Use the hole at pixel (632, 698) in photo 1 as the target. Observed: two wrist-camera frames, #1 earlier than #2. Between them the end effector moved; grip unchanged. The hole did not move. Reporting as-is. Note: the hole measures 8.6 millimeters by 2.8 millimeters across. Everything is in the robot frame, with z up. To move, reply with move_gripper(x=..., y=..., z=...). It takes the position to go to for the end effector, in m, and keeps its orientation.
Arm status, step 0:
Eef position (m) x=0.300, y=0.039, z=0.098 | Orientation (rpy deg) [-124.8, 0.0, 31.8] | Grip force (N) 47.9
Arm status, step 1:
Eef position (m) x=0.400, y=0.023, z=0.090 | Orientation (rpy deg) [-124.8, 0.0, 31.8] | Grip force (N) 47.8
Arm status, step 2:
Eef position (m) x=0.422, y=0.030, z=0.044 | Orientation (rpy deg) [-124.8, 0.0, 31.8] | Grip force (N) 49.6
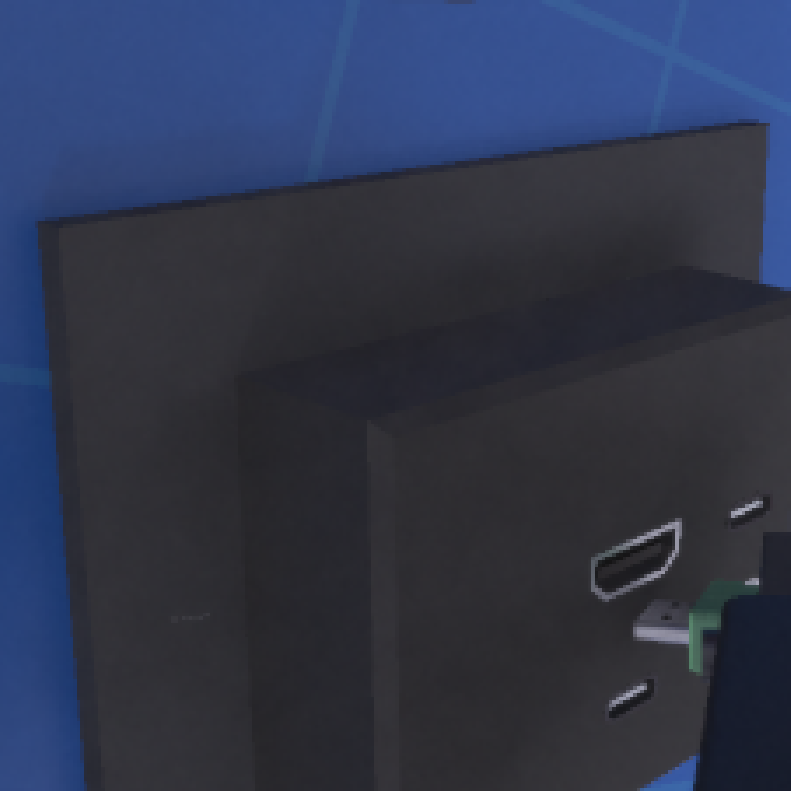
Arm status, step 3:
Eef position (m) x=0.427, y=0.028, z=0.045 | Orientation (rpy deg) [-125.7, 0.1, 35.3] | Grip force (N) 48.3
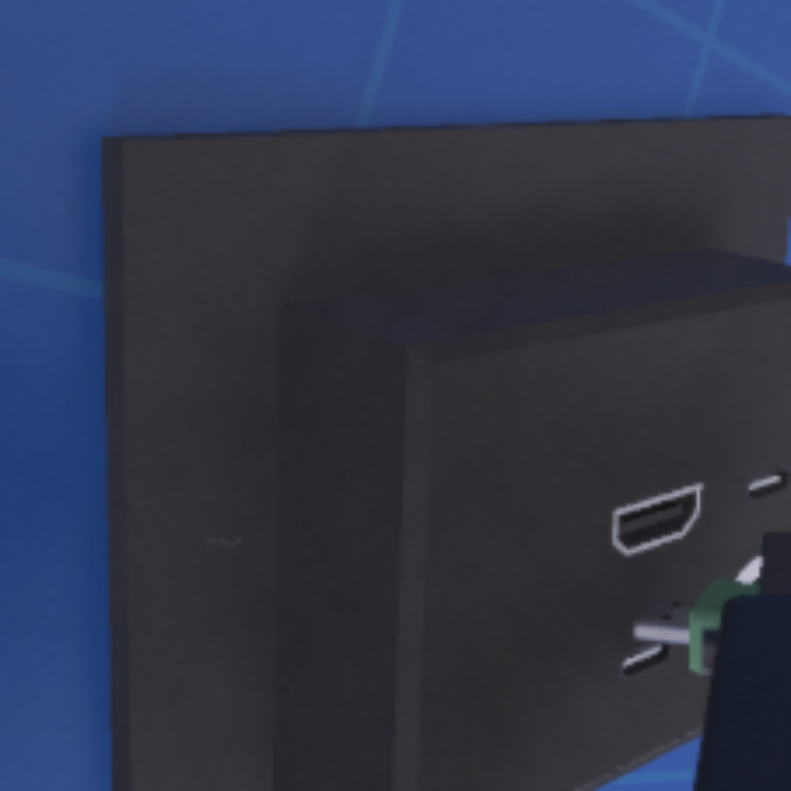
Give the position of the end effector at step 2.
x=0.422, y=0.030, z=0.044
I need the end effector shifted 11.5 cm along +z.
move_gripper(x=0.427, y=0.028, z=0.160)
